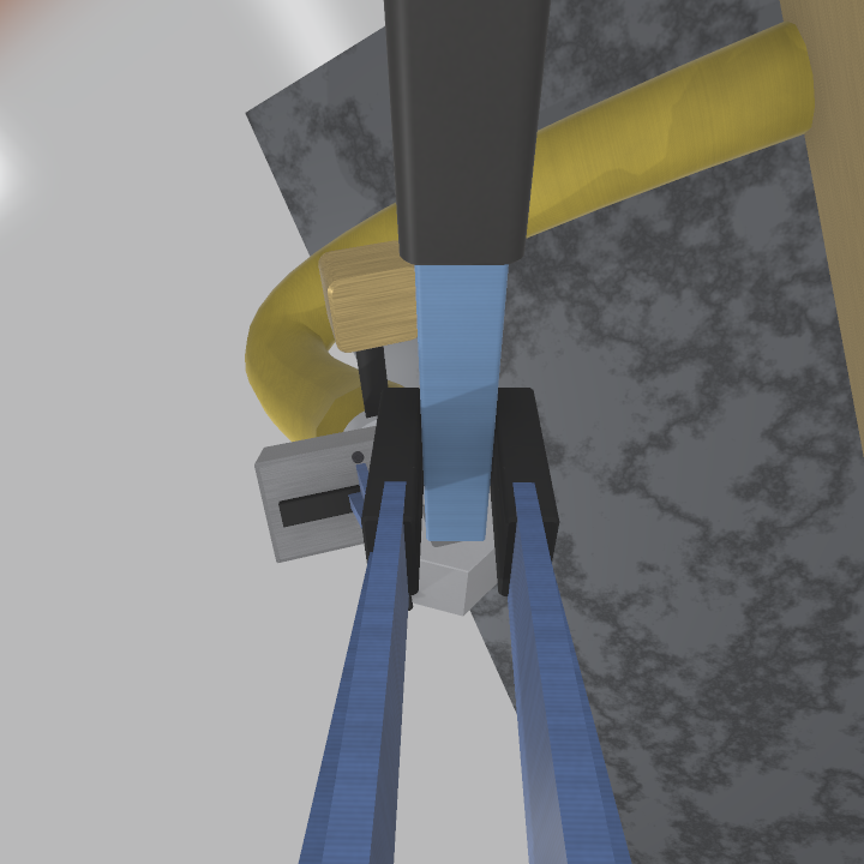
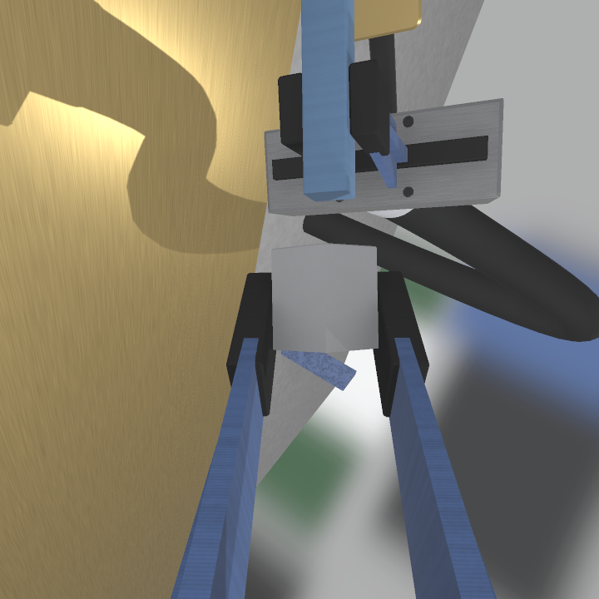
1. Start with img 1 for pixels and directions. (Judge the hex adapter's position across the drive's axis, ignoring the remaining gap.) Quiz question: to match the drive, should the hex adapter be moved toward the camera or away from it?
Toward it

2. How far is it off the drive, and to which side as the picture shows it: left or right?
1 mm to the left

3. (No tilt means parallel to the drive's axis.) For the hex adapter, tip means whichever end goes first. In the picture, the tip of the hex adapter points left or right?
right

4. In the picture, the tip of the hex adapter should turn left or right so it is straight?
left

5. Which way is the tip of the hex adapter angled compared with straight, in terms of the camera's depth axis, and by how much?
Toward the camera, 3.6°

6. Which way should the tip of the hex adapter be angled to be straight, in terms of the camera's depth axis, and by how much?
Away from the camera, 3.6°

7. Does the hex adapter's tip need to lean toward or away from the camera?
It needs to lean away from the camera.
